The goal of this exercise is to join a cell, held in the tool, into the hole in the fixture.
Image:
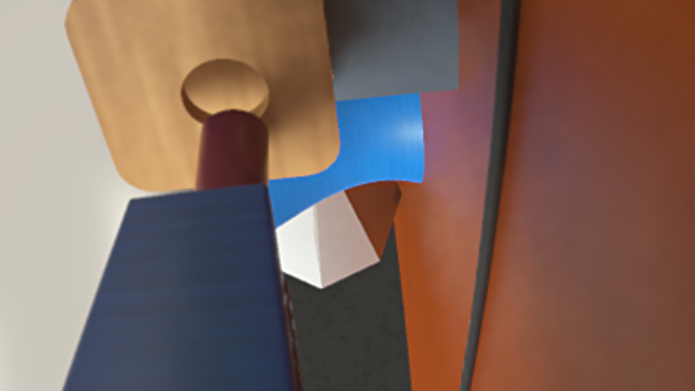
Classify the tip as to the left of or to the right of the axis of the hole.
Right
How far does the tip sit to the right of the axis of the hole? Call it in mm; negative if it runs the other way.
1.9
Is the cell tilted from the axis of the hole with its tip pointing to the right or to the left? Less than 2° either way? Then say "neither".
neither
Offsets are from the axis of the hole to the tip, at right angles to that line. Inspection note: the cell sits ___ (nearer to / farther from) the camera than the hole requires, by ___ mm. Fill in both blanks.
Farther from, 6.4 mm
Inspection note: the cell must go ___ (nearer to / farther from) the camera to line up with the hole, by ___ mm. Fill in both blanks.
Nearer to, 6.4 mm
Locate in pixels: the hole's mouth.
(224, 95)
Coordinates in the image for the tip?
(234, 134)
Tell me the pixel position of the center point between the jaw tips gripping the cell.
(215, 249)
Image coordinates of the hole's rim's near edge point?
(226, 58)
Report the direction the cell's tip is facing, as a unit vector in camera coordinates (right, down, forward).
[0.08, -0.75, 0.66]
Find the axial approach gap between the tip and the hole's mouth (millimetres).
1.2
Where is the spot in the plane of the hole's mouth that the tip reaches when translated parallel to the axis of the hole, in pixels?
(234, 129)
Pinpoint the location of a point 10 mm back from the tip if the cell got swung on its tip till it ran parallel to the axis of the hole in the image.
(232, 177)
